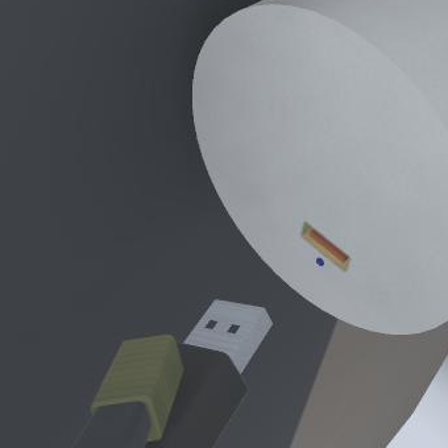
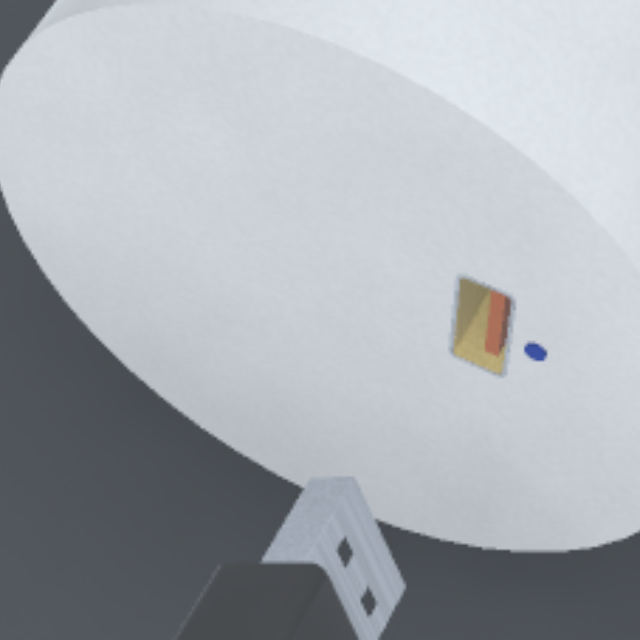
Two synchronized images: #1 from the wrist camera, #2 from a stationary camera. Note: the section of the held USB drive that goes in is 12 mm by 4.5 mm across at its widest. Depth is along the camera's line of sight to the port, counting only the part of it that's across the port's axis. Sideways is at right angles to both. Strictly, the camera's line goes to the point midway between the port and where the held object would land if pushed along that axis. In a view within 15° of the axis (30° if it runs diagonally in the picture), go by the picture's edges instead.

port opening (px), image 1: (325, 246)
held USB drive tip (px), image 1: (244, 310)
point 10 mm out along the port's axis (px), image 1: (293, 273)
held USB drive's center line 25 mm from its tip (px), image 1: (162, 430)
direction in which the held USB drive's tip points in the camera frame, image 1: [0.42, -0.59, 0.69]
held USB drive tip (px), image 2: (358, 531)
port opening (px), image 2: (481, 326)
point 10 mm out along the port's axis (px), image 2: (433, 412)
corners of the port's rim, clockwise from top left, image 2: (460, 275), (512, 297), (502, 375), (452, 353)
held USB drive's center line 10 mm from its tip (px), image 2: (313, 613)
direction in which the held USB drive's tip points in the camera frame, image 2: [0.45, -0.50, 0.74]
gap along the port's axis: 23.3 mm
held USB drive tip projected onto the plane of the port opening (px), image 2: (474, 326)
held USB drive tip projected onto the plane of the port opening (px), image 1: (323, 243)
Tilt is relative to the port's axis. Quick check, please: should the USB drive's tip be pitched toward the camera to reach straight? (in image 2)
Yes
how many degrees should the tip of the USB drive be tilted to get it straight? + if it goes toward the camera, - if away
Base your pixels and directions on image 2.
+14.4°
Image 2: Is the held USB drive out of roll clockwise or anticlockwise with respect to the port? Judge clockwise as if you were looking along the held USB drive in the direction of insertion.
anticlockwise
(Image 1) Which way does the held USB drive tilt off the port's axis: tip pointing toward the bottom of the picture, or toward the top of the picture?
up
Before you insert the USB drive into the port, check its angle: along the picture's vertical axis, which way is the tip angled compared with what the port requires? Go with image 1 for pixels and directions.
Up
